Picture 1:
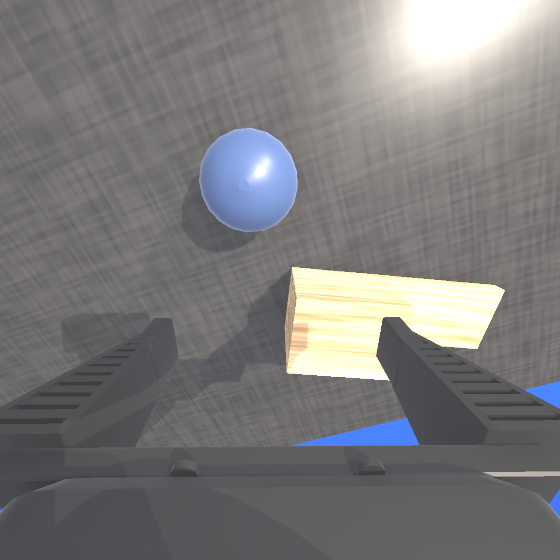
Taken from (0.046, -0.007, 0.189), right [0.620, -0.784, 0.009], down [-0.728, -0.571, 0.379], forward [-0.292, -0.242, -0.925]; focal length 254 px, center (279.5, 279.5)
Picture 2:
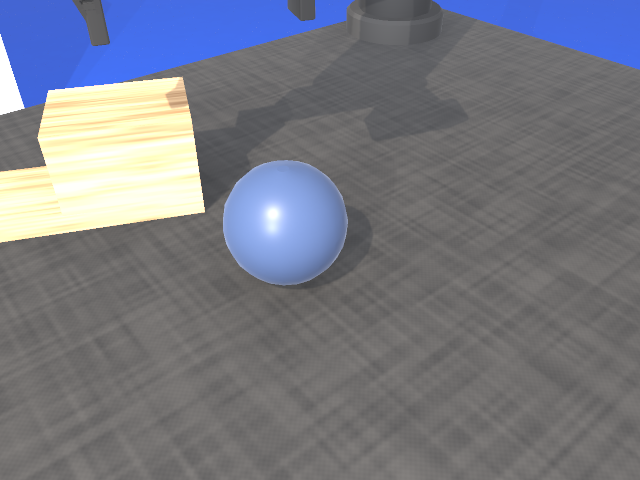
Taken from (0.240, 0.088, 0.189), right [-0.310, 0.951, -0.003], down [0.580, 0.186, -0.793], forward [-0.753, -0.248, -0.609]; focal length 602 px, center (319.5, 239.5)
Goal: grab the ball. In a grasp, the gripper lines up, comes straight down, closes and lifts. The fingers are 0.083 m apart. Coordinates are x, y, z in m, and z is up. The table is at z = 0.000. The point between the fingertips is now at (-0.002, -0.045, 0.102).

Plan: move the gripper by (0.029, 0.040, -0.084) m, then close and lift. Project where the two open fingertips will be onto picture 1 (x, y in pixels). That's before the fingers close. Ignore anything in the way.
(191, 198) and (320, 198)

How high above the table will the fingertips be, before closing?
0.018 m

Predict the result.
It's held firmly, and lifts cleanly.
